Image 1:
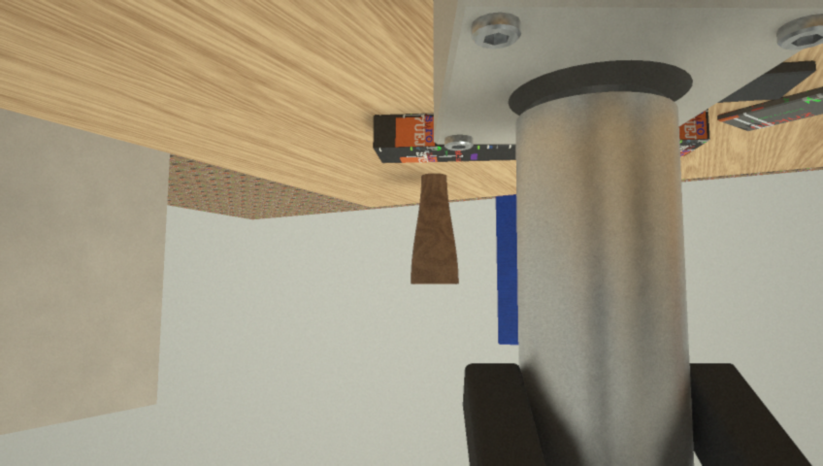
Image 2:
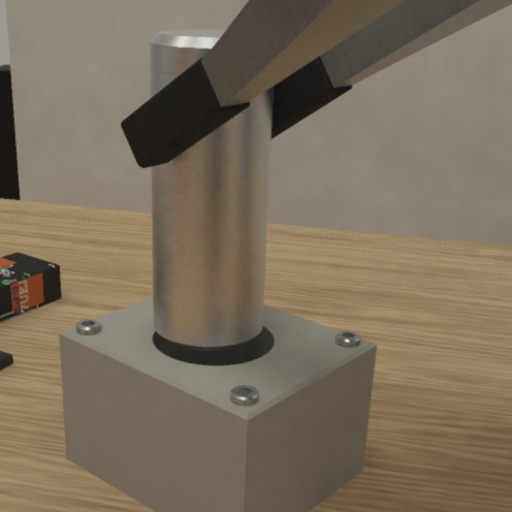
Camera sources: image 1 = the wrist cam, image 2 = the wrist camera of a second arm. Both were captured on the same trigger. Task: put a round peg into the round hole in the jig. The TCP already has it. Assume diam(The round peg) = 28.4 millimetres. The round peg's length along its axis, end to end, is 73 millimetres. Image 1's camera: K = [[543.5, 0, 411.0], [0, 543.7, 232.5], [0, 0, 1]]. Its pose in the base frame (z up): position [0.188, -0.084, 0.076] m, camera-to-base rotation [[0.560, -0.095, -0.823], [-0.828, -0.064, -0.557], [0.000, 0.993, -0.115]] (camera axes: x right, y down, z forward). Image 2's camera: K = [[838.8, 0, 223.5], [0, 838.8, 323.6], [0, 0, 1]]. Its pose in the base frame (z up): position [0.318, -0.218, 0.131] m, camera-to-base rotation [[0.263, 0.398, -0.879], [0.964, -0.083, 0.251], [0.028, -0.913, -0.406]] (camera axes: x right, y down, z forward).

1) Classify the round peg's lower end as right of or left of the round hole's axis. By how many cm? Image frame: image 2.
Left, 0.15 cm
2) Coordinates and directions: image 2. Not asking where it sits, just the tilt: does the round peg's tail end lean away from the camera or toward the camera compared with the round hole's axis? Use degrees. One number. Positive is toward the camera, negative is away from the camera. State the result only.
-0.8
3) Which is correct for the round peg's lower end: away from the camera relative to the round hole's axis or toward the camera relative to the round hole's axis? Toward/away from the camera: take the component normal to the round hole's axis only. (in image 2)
Away
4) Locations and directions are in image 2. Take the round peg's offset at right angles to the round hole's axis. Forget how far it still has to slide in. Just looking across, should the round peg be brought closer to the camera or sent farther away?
closer
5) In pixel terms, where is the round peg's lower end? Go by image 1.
[593, 108]
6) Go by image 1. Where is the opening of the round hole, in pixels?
[595, 97]
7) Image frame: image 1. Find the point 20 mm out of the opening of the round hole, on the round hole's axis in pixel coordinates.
[600, 205]
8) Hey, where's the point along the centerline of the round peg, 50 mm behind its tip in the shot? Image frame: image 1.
[600, 383]
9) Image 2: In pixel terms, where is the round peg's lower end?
[208, 330]
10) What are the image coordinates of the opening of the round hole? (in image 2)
[213, 338]
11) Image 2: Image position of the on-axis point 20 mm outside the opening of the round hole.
[215, 265]
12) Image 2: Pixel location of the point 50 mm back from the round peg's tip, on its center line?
[211, 137]
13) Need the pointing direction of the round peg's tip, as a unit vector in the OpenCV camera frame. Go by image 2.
[-0.02, 0.92, 0.39]
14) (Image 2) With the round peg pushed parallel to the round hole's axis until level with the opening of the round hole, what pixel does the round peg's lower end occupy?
[207, 336]
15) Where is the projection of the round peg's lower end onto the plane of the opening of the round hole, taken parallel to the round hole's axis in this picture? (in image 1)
[592, 100]
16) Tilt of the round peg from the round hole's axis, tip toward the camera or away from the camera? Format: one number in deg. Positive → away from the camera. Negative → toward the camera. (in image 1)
-0.6
